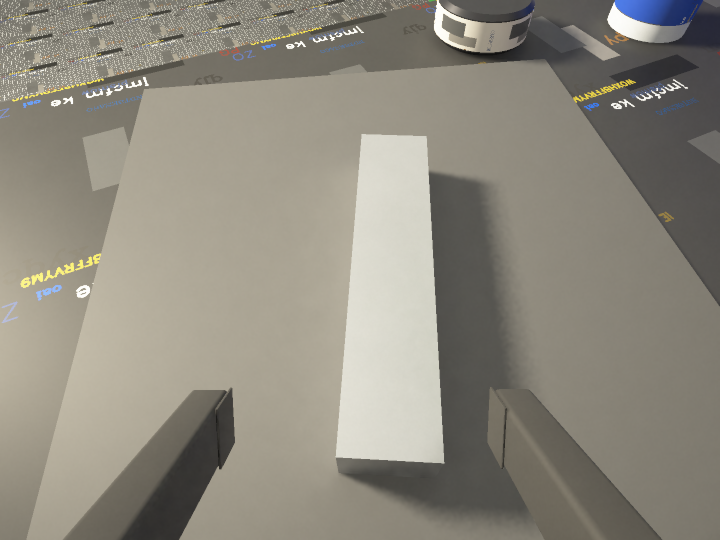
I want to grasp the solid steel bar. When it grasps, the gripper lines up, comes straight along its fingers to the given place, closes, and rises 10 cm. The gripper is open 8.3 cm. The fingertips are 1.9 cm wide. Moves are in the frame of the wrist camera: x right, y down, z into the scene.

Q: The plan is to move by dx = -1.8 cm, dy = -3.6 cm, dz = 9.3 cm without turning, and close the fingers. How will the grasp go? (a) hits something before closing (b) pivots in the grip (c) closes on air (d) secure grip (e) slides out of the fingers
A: a
